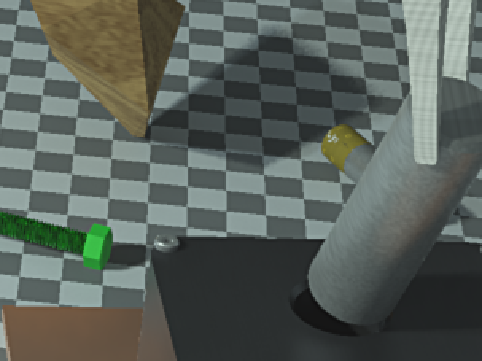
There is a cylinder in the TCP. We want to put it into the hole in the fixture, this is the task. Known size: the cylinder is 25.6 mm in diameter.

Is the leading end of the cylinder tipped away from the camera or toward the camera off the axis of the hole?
away

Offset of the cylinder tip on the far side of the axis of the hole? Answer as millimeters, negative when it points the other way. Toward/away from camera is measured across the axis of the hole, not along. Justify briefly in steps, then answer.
Leading end at (349, 291), hole at (340, 305)
Gap along the axis ≈ 5.7 mm
Pushed straight in, it lands at (346, 308)
Its miss has a component of 1.1 px toward the camera
Scale that way ≈ 1.95 px/mm
Offset = 1.1 / 1.95 = 0.6 mm
Answer: -0.6

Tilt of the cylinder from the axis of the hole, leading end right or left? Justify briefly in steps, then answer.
Leading end at (349, 291)
50 mm back along its center line: (415, 181)
If it were straight, that would be at (377, 136)
The difference has a component of 44.4 px right
At about 3.83 px/mm, that's 44.4 / 3.83 = 11.6 mm
Its upper end leans asin(11.6 / 50) = 13° that way, so its leading end points left
Answer: left

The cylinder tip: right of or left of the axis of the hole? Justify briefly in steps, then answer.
Leading end at (349, 291), hole at (340, 305)
Gap along the axis ≈ 5.7 mm
Pushed straight in, it lands at (346, 308)
Its miss has a component of 6.0 px right
Scale that way ≈ 3.62 px/mm
Offset = 6.0 / 3.62 = 1.7 mm
Answer: right

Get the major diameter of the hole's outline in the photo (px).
93 px

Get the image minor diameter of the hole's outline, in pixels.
50 px

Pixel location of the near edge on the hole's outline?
(336, 331)

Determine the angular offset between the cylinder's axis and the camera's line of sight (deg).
42 degrees

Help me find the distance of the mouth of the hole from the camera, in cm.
65.7 cm

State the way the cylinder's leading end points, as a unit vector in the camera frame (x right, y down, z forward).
[-0.23, 0.64, 0.74]

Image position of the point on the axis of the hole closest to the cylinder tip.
(343, 289)
